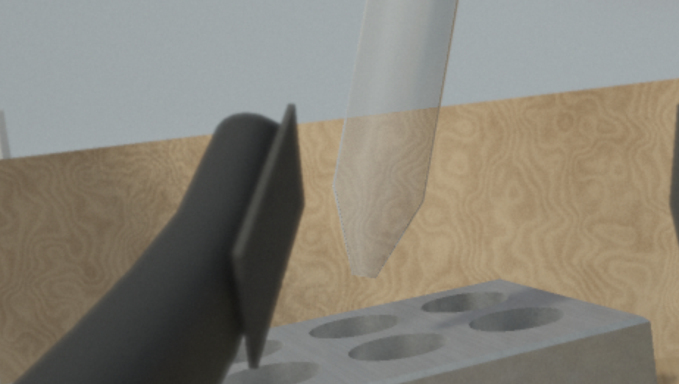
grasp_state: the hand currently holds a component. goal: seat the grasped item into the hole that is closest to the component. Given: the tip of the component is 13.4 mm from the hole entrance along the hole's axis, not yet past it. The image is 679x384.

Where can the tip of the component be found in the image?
[363, 276]
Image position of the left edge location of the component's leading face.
[352, 274]
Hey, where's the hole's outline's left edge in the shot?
[348, 354]
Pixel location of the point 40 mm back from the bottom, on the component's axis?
[401, 66]
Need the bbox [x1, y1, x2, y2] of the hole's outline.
[348, 333, 449, 360]
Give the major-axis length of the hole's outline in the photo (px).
102 px
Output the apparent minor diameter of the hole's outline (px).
24 px
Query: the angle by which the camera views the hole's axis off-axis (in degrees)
77°
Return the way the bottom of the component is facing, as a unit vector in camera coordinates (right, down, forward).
[-0.16, 0.98, -0.12]
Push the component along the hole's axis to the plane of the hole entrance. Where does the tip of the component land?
[373, 347]
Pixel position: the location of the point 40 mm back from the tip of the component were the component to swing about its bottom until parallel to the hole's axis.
[334, 60]
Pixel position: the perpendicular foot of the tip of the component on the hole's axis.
[389, 275]
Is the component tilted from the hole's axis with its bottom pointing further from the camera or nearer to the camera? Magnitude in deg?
Nearer, 11°
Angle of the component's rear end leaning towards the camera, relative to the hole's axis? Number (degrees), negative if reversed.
-11
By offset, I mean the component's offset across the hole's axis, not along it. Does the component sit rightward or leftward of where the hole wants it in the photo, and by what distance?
Leftward, 4.7 mm
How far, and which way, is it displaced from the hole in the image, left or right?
4.7 mm left
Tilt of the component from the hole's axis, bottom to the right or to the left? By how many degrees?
Left, 18°
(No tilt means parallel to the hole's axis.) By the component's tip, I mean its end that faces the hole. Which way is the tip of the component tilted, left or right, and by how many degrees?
Left, 18 degrees
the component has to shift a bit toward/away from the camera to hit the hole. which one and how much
toward, 2.3 mm
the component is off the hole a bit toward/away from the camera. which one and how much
away, 2.3 mm
